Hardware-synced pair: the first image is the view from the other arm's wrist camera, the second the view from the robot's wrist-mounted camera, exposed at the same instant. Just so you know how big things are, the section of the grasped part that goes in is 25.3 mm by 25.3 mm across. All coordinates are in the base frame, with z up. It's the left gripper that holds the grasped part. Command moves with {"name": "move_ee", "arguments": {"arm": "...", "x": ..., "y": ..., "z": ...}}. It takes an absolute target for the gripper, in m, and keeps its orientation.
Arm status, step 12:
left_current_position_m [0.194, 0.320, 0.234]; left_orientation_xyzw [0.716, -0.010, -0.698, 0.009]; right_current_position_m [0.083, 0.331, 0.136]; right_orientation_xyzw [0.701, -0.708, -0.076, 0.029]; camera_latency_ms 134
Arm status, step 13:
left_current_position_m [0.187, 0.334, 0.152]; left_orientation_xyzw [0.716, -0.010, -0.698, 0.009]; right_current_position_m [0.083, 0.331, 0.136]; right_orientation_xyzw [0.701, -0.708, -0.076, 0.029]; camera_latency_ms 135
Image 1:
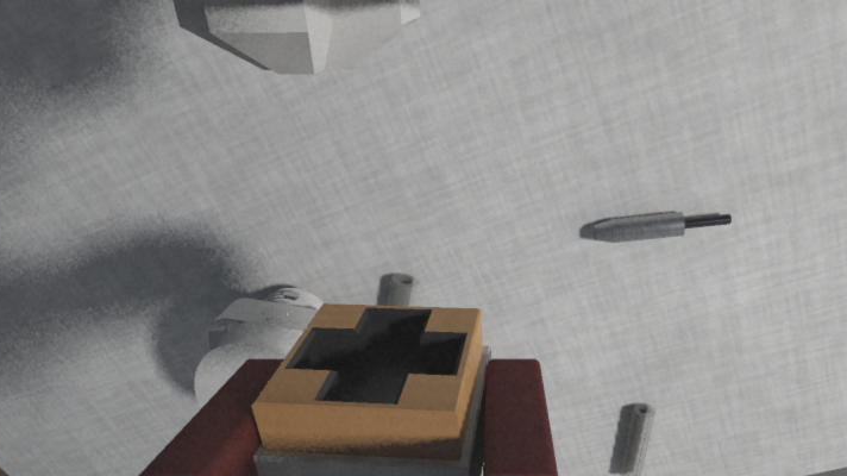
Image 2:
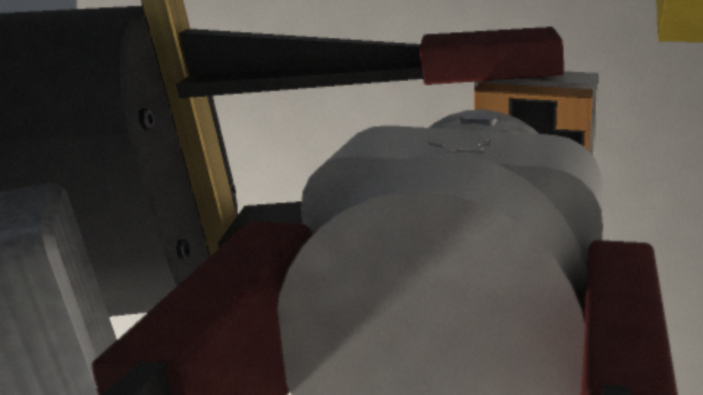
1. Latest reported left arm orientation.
[0.716, -0.010, -0.698, 0.009]
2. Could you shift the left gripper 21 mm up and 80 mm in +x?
{"name": "move_ee", "arguments": {"arm": "left", "x": 0.267, "y": 0.334, "z": 0.173}}
